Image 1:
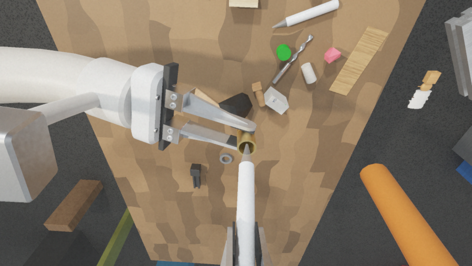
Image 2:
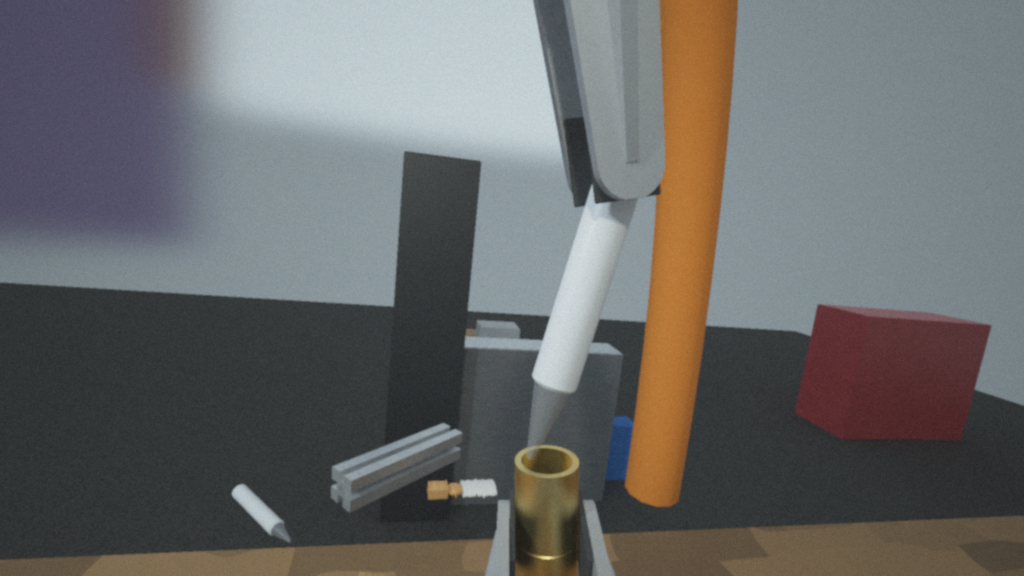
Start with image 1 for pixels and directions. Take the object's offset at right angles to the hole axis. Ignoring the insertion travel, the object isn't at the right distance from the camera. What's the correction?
Move it farther from the camera.
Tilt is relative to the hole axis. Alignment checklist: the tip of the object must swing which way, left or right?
left
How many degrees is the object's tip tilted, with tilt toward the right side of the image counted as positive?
4°
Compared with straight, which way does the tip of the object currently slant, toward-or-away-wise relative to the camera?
Toward the camera
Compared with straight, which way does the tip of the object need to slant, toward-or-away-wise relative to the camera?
Away from the camera
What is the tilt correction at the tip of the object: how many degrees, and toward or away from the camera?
16° away from the camera
